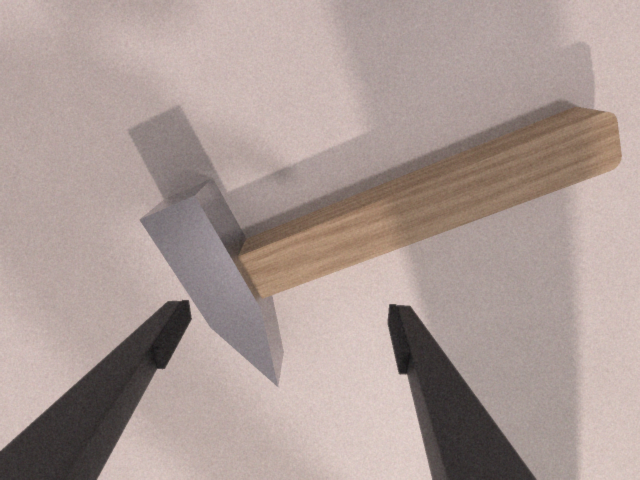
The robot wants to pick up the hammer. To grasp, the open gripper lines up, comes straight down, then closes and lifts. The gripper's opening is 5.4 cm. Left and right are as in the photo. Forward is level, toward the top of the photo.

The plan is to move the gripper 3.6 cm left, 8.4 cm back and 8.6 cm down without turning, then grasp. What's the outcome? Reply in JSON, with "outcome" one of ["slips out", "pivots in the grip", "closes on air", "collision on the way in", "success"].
{"outcome": "pivots in the grip"}
